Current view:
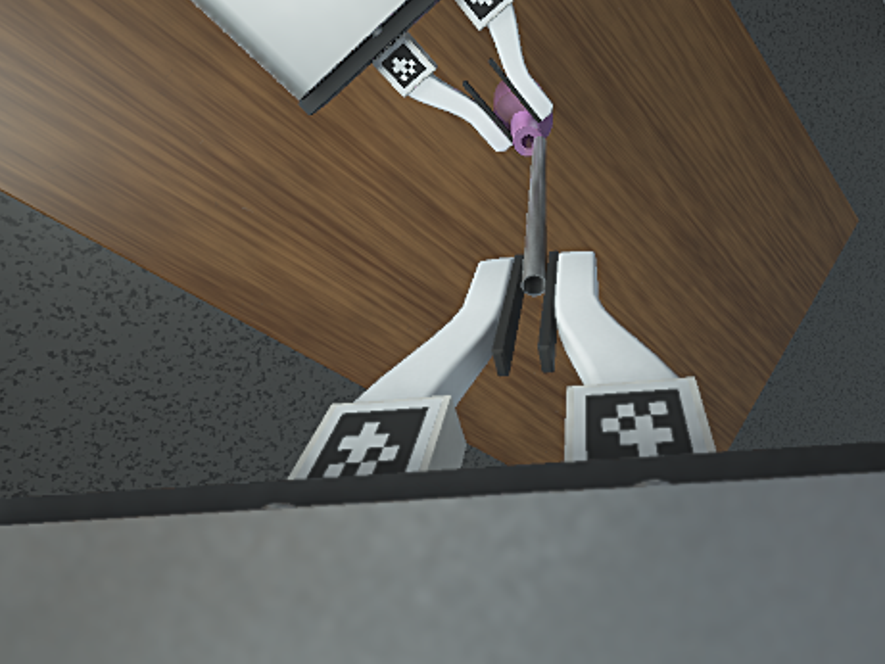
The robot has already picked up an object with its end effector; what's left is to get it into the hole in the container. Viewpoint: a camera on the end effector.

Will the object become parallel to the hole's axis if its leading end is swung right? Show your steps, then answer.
Leading end at [539, 142]
50 mm back along its center line: [538, 187]
If it were straight, that would be at [552, 185]
The difference has a component of 14.8 px left
At about 3.38 px/mm, that's 14.8 / 3.38 = 4.4 mm
Its back end leans asin(4.4 / 50) = 5° that way, so its leading end points right
Answer: No
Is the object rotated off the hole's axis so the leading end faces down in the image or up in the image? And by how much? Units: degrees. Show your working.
Leading end at [539, 142]
50 mm back along its center line: [538, 187]
If it were straight, that would be at [552, 185]
The difference has a component of 1.2 px down in the image
At about 3.2 px/mm, that's 1.2 / 3.2 = 0.4 mm
Its back end leans asin(0.4 / 50) = 0° that way
Answer: 0 degrees
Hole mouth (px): [528, 141]
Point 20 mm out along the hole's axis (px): [531, 156]
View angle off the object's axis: 15 degrees
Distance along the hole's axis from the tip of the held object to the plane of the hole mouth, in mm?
Hard to tell when looking along the axis: about 0 to 16 mm. A look from the side would settle it.
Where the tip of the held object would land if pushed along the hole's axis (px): [539, 140]
